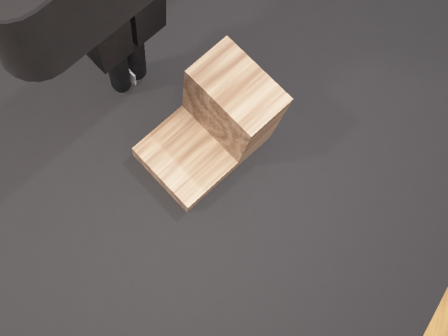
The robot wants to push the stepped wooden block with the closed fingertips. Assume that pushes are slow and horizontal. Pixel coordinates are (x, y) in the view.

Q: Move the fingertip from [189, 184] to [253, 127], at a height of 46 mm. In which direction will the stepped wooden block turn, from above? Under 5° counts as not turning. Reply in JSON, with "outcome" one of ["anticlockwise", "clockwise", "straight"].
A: {"outcome": "anticlockwise"}
